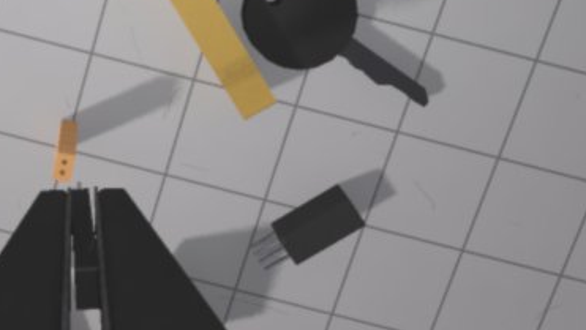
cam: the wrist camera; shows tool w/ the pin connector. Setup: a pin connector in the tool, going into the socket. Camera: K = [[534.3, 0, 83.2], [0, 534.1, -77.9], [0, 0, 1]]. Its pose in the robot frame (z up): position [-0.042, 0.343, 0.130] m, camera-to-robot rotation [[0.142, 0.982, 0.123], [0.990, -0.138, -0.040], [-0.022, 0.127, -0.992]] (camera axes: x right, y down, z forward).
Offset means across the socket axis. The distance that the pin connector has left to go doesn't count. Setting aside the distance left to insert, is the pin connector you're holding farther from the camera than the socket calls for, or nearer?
Nearer
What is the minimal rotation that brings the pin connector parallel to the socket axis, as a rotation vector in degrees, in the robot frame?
[5, 9, 0]
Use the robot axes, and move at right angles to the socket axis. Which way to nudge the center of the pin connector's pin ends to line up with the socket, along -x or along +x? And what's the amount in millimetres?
+x, 2 mm
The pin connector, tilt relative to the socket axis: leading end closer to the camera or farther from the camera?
farther
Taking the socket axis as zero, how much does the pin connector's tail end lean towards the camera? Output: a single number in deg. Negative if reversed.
9.9
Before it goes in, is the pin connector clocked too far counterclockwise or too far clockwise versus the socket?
counterclockwise
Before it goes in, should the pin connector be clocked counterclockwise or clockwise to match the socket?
clockwise
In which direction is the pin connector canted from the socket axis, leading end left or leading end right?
left
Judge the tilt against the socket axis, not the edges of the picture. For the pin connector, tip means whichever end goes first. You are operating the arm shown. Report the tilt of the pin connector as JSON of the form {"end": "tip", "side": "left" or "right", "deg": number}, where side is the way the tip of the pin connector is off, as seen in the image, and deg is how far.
{"end": "tip", "side": "left", "deg": 3.3}
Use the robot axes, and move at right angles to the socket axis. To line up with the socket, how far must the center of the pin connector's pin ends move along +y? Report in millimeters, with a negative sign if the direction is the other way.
-4
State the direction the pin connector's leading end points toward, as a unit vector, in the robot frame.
[0.16, -0.09, -0.98]
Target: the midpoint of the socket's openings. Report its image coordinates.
[63, 167]
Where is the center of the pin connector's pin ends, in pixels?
[79, 189]
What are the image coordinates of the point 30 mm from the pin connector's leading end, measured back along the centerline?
[86, 281]
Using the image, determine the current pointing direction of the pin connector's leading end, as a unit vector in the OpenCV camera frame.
[-0.05, 0.04, 1.00]
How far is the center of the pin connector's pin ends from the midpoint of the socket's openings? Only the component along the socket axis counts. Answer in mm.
12 mm
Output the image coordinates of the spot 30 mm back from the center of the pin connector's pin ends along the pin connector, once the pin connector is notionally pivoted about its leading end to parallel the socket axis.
[72, 314]
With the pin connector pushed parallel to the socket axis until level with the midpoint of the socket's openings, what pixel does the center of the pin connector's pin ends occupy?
[80, 156]
